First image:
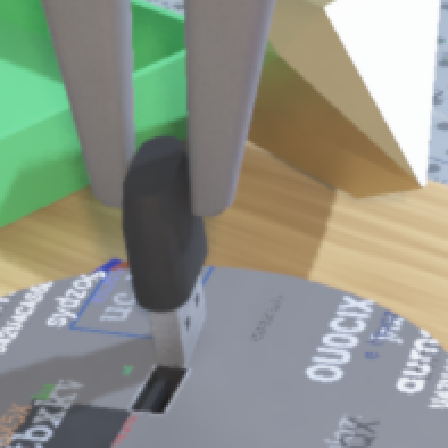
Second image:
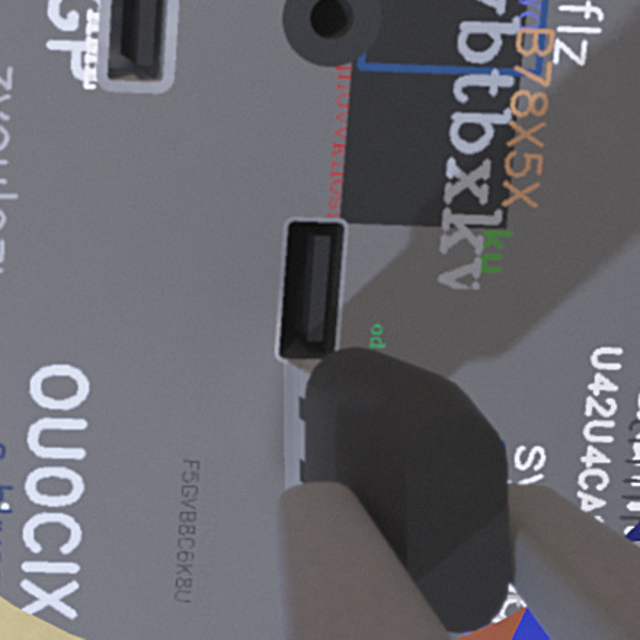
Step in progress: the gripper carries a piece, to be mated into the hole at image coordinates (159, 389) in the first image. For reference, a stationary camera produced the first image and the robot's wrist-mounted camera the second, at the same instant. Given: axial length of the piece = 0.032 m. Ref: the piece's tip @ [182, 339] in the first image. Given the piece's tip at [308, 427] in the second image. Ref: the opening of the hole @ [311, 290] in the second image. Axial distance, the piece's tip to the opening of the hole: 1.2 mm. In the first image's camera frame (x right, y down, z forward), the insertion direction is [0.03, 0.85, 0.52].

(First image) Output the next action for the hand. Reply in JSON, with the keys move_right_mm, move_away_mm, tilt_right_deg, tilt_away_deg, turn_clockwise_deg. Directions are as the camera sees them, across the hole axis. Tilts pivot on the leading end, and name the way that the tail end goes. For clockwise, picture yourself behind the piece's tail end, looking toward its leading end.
{"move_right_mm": -3.7, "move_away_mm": -11.5, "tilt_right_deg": 5, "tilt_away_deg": 9, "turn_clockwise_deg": 2}
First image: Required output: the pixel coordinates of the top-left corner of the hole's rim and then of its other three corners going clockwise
[156, 365], [189, 369], [163, 415], [128, 410]
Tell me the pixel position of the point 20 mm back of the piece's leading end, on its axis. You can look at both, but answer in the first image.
[165, 232]
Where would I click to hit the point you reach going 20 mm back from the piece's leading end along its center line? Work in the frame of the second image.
[391, 479]
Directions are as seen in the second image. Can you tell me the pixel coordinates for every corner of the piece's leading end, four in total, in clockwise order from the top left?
[283, 359], [332, 359], [334, 495], [284, 495]
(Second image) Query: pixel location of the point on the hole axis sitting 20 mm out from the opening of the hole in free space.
[386, 361]
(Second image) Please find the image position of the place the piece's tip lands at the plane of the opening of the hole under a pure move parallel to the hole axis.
[305, 422]
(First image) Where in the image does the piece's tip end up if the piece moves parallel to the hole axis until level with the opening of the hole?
[182, 346]
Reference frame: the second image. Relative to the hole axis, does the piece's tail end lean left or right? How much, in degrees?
2° right
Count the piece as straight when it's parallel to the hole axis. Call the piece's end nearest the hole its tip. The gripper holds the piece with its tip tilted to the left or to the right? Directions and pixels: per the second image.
The tip is tilted to the left.
